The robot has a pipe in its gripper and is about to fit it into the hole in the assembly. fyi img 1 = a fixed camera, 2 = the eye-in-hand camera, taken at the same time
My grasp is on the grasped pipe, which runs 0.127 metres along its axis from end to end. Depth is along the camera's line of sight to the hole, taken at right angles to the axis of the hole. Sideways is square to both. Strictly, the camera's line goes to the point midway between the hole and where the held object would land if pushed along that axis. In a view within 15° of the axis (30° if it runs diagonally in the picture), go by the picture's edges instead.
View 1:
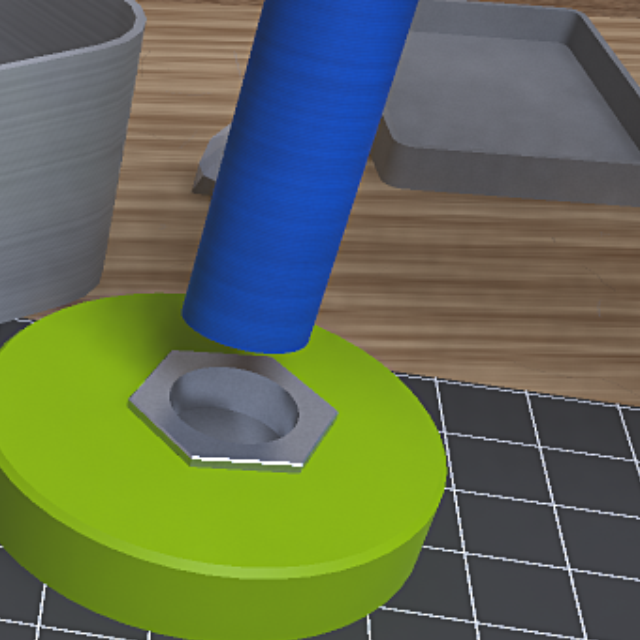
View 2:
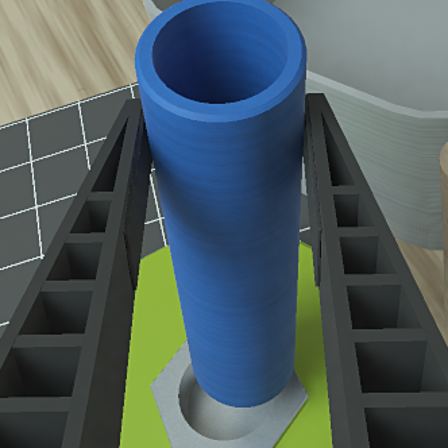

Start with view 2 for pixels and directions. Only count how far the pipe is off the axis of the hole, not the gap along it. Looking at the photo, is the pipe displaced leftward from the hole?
No

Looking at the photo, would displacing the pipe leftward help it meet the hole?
Yes

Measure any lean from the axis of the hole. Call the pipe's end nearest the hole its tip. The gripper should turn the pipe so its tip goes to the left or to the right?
So the tip goes to the right.

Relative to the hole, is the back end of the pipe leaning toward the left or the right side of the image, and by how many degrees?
Toward the right side, 8.1 degrees

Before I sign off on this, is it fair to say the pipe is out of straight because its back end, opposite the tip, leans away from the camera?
No

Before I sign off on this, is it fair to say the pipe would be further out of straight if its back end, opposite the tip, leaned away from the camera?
No

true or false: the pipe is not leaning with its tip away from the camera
false
